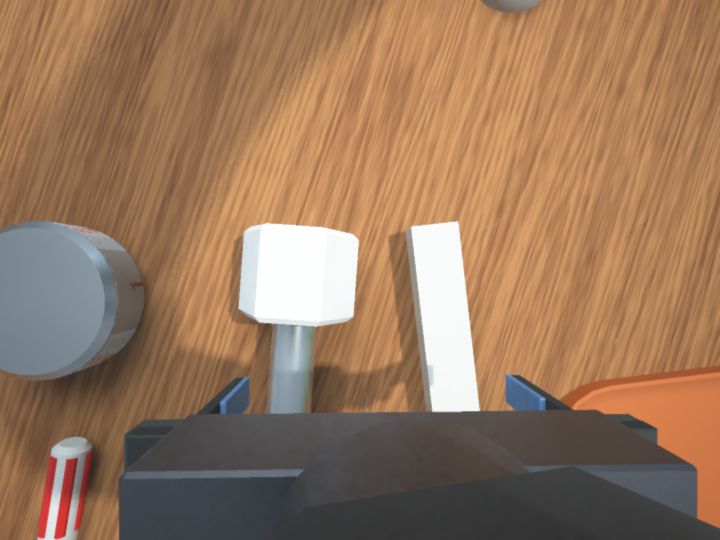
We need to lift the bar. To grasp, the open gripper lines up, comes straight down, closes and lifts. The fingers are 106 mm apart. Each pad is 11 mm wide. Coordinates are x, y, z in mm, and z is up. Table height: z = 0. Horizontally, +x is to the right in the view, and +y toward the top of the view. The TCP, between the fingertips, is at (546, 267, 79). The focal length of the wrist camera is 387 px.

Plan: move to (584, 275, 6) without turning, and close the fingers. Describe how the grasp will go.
It's held firmly, and lifts cleanly.
